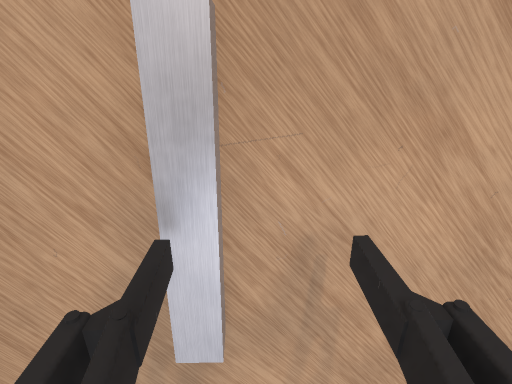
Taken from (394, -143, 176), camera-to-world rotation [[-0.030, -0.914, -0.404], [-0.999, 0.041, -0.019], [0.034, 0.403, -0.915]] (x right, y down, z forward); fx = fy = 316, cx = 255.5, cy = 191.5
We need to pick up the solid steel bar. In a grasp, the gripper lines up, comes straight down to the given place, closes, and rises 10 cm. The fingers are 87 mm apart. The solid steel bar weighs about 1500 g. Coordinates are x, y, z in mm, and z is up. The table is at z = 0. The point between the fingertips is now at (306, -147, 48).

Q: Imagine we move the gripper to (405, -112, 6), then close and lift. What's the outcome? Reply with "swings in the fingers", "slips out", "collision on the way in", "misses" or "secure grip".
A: swings in the fingers
